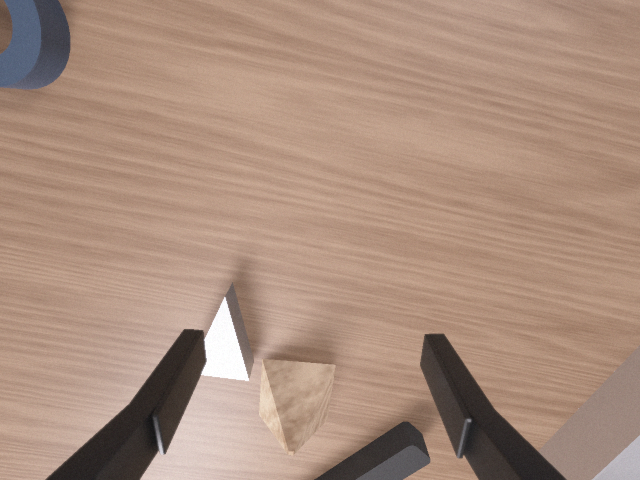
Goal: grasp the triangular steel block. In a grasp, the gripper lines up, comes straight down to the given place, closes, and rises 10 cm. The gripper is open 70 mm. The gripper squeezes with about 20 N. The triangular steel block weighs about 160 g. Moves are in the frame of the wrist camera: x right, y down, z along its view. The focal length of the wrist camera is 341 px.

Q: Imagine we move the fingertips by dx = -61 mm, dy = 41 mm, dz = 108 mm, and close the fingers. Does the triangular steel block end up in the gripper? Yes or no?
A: Yes

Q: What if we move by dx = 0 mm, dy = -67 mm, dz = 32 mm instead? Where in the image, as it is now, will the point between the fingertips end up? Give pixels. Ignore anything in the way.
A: (315, 163)

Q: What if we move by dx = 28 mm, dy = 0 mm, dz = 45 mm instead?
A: (376, 316)
